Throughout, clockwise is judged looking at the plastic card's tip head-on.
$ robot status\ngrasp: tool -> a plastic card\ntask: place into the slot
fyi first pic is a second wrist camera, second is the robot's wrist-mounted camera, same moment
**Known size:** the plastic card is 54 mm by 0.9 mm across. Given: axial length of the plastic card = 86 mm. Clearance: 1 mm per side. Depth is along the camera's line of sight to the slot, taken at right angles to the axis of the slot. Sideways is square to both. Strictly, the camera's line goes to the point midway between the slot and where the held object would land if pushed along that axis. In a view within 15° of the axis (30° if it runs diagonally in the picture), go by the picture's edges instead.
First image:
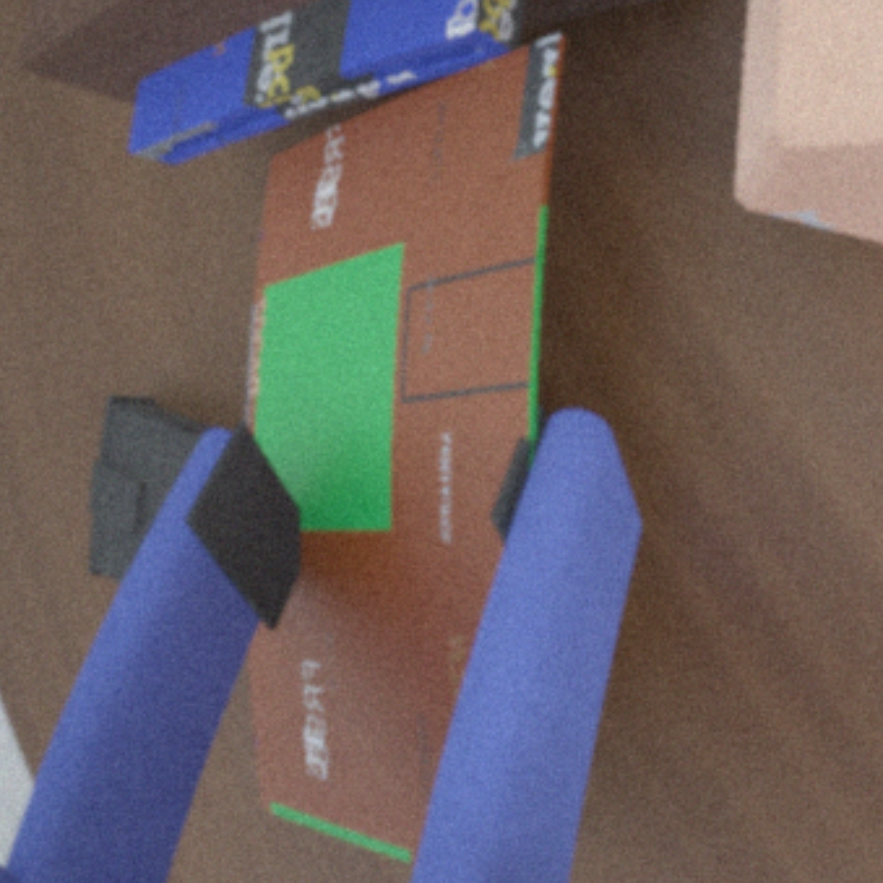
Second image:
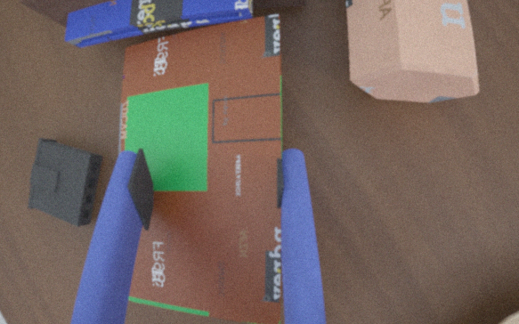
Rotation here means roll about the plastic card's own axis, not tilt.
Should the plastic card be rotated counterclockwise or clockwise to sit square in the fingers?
counterclockwise
